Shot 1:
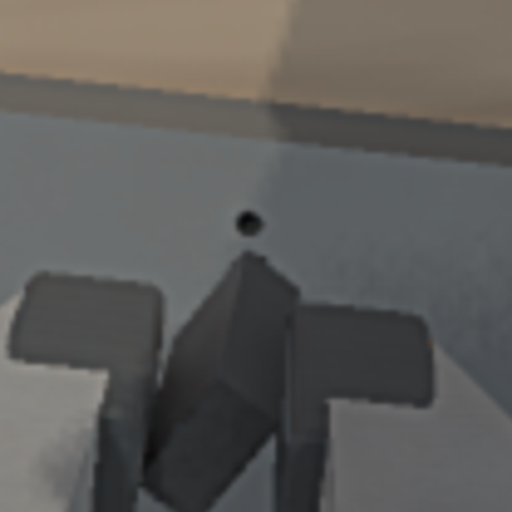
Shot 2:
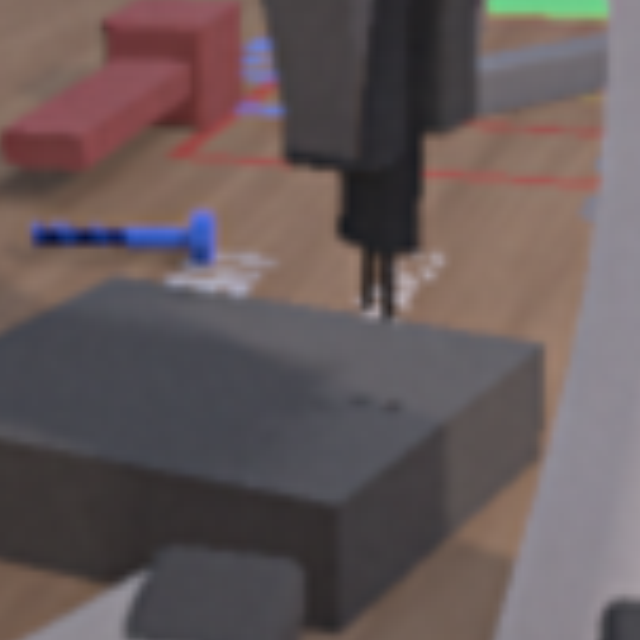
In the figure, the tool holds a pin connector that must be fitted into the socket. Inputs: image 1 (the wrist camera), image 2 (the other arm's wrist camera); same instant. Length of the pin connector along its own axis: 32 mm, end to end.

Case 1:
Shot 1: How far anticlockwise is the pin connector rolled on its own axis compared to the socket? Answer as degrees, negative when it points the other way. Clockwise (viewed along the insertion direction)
-31.6

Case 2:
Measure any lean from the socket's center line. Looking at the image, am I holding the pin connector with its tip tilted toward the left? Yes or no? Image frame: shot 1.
No

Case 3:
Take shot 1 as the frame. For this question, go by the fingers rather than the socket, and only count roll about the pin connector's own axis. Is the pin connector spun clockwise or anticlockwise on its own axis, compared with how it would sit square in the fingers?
Clockwise
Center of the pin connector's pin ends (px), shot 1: (243, 282)
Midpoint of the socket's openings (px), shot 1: (246, 248)
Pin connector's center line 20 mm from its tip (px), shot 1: (221, 381)
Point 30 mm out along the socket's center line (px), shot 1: (233, 391)
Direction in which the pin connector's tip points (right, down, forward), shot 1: [0.09, -0.26, 0.96]
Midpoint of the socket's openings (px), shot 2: (375, 402)
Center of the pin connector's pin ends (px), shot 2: (377, 312)
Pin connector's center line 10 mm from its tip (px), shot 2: (379, 211)
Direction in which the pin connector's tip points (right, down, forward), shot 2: [-0.03, 0.94, 0.35]
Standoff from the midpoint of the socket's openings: 9 mm
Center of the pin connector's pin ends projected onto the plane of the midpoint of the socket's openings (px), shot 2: (377, 402)
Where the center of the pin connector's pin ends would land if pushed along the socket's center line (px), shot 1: (247, 244)

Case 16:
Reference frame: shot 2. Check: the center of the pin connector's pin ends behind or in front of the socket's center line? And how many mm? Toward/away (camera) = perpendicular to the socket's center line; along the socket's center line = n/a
0 mm
